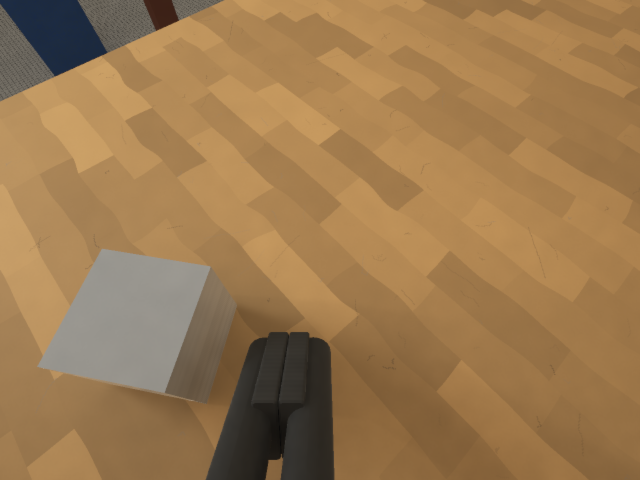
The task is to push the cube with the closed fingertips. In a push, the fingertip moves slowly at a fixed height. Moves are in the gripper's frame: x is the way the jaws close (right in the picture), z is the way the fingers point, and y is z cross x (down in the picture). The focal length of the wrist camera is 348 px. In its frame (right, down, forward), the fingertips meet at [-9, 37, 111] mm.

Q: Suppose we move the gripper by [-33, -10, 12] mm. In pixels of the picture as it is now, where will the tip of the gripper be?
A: [197, 309]

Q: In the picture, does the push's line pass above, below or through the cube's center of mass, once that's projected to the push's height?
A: Above it

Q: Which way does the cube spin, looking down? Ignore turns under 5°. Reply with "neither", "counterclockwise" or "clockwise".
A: counterclockwise
